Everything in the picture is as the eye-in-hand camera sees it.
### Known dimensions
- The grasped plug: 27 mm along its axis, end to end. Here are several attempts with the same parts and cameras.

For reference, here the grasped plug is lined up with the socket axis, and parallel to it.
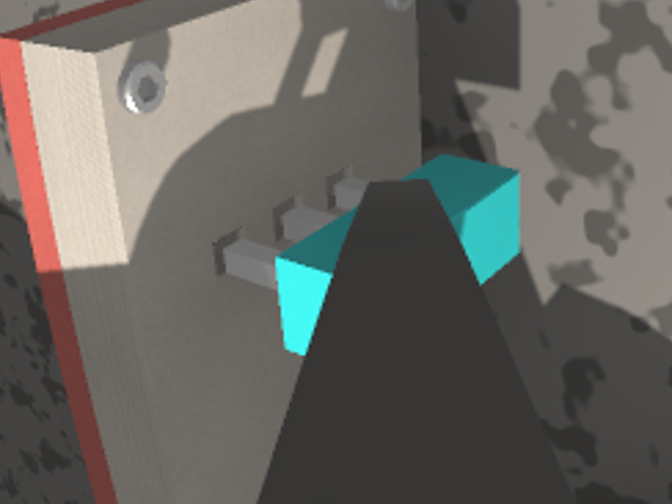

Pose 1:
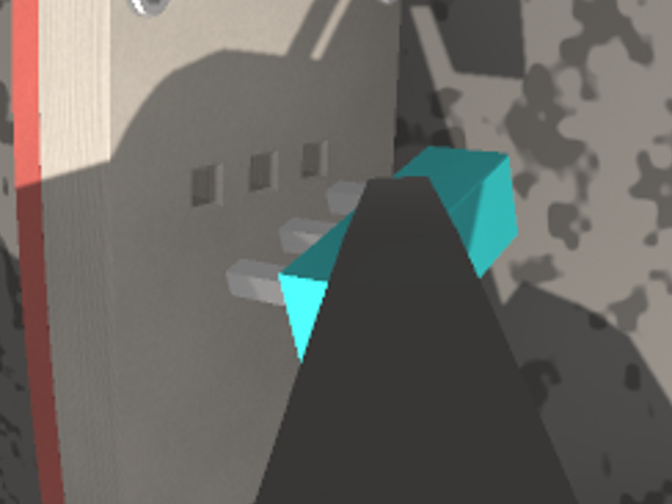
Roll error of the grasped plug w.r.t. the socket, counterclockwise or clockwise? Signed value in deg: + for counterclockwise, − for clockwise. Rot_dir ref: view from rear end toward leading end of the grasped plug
16
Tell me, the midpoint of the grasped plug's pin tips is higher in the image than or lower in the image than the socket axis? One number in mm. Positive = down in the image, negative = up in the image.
7.6
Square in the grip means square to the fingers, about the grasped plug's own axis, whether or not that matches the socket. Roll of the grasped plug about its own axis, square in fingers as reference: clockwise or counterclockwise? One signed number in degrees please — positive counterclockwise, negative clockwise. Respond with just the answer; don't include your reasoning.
5
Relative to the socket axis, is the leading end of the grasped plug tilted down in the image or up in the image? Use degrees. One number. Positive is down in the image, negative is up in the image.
5
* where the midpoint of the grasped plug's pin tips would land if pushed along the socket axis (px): (249, 224)

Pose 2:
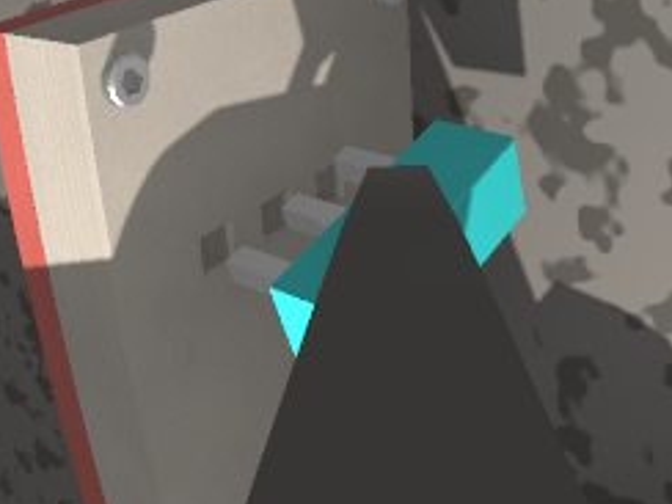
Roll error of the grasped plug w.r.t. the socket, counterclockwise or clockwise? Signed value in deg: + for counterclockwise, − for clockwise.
16
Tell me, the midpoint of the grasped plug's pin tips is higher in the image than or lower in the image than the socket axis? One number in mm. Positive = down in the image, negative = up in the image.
-1.4
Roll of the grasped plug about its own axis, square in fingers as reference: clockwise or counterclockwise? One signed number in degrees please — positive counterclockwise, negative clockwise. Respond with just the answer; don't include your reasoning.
16
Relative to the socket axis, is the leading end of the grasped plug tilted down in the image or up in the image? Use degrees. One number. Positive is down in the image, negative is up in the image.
-2
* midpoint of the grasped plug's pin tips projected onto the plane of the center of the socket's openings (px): (289, 209)
